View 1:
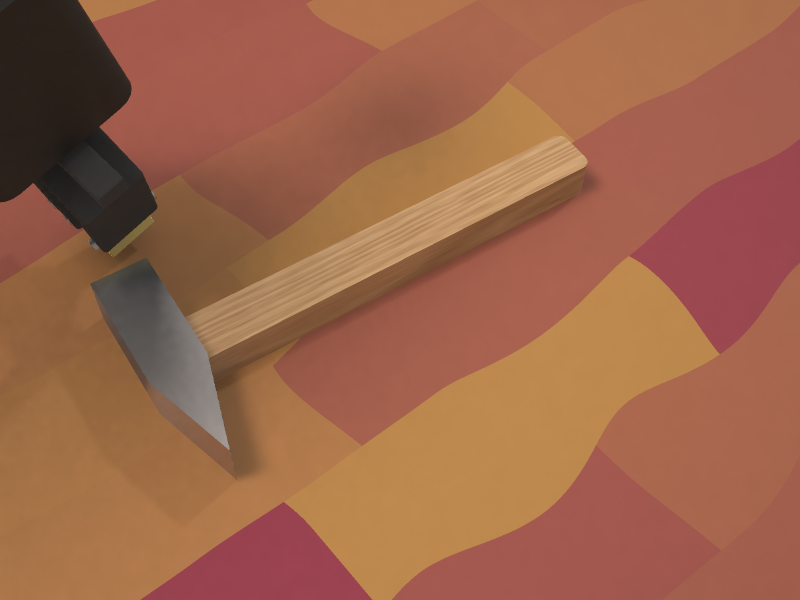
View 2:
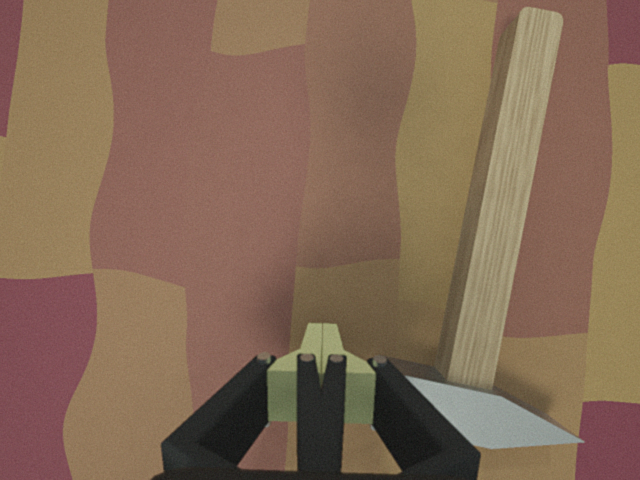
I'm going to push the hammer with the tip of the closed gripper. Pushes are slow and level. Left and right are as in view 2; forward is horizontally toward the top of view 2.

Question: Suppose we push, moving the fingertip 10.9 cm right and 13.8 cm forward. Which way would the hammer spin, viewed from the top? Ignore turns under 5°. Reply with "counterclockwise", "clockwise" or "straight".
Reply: clockwise

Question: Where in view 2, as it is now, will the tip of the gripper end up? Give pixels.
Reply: [559, 43]

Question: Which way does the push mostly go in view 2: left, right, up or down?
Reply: up

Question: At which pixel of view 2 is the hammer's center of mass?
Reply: [457, 377]

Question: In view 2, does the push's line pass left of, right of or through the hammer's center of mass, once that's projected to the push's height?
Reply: Left of it
